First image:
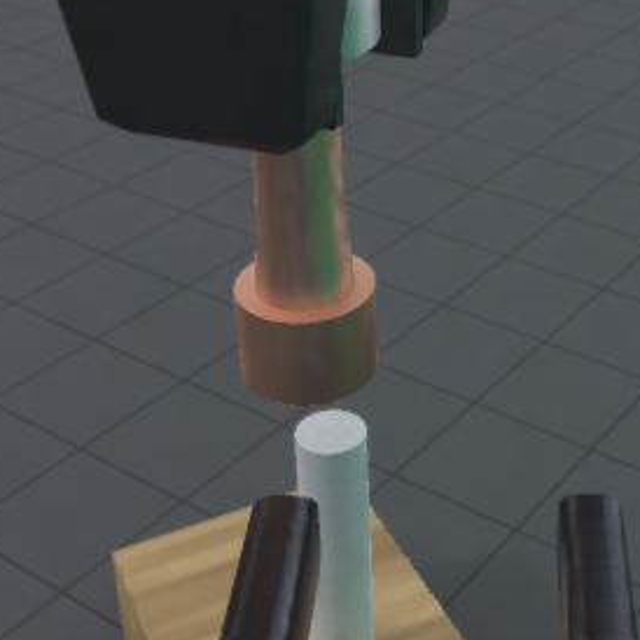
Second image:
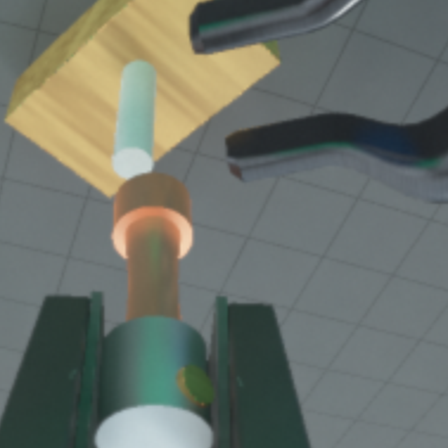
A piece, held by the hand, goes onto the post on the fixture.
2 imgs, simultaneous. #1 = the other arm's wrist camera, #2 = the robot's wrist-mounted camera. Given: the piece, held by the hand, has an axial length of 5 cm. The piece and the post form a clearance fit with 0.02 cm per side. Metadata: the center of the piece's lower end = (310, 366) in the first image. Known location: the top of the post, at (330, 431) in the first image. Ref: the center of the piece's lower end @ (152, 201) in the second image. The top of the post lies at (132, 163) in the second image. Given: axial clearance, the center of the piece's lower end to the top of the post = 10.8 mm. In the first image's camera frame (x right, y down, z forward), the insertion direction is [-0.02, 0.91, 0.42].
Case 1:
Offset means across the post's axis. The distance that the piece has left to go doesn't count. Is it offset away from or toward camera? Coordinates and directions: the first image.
Toward

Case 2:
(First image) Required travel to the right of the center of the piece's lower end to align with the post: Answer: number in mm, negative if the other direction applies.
+1.7

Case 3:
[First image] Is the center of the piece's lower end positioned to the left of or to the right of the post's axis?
Left

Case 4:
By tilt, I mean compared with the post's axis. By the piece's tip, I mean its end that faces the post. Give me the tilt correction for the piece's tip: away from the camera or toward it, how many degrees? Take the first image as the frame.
Toward the camera, 2°

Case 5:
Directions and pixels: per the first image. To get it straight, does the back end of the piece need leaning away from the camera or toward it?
Away from the camera

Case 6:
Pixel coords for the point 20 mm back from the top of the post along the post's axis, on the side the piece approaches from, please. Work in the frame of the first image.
(322, 264)

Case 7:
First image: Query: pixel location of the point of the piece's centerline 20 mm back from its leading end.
(299, 186)

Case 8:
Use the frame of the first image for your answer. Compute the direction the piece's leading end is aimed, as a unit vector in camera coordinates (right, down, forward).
[-0.02, 0.89, 0.45]

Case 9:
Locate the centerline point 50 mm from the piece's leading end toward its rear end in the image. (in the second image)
(154, 438)

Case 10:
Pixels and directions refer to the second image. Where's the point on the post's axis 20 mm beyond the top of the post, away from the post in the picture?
(126, 236)

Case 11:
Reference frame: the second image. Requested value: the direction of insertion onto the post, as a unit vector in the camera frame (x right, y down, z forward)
[0.03, -0.74, 0.68]

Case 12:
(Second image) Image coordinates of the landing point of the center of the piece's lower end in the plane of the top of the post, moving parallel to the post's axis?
(154, 164)

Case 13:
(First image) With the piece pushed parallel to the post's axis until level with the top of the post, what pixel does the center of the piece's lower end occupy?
(315, 454)
